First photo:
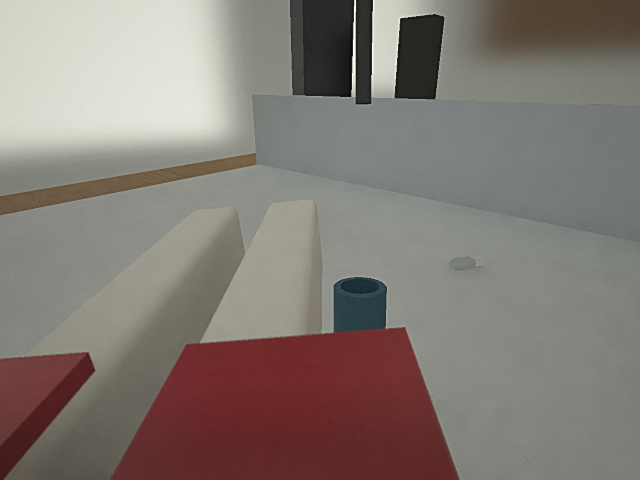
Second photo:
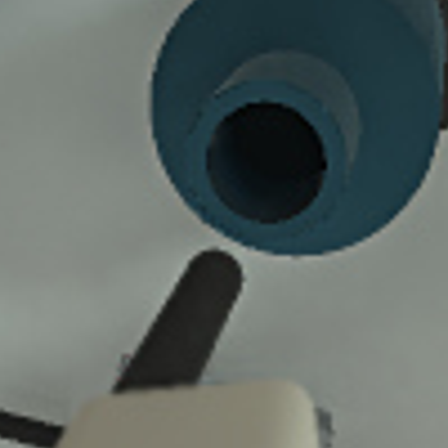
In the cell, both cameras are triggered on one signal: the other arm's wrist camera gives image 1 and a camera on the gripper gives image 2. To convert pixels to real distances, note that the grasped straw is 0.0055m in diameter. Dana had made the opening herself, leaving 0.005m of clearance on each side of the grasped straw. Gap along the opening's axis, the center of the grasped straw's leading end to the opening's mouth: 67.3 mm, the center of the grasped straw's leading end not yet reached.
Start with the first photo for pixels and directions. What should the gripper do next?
It's lined up and straight, so push it straight in.
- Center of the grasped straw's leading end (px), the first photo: x=363, y=103
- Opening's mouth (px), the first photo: x=359, y=286
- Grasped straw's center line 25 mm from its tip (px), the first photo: x=364, y=22
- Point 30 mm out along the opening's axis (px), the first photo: x=360, y=210
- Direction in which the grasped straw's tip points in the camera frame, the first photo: [0.02, 0.97, 0.25]
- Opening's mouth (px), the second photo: x=266, y=163
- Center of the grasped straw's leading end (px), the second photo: x=214, y=277
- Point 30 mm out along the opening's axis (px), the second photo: x=240, y=208
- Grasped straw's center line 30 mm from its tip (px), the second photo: x=169, y=363
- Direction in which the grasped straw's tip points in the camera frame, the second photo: [0.05, -0.38, 0.93]
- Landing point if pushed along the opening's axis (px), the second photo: x=278, y=157
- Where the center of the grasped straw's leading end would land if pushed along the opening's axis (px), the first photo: x=361, y=287
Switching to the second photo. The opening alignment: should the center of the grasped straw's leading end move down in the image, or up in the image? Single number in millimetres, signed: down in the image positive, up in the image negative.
1
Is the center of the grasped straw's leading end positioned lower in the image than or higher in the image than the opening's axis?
Higher
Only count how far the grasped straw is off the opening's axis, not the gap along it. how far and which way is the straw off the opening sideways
2 mm right
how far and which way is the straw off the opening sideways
2 mm right
